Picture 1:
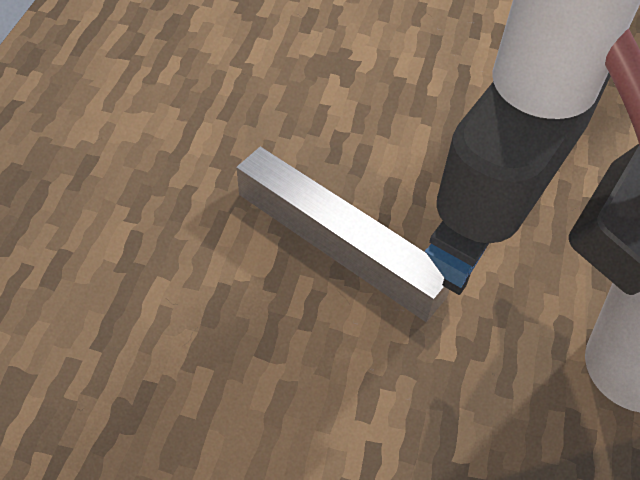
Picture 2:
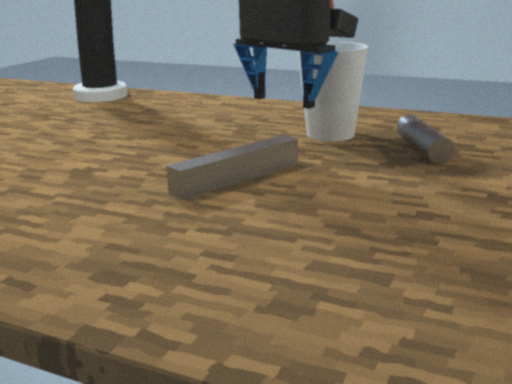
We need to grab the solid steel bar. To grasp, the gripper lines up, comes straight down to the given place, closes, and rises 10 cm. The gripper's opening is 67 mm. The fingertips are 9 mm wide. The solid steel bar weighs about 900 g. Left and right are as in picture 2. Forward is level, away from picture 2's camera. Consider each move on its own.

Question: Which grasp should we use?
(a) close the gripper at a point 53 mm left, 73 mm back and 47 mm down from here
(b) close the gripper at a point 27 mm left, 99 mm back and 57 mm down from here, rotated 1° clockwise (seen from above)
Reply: (a)
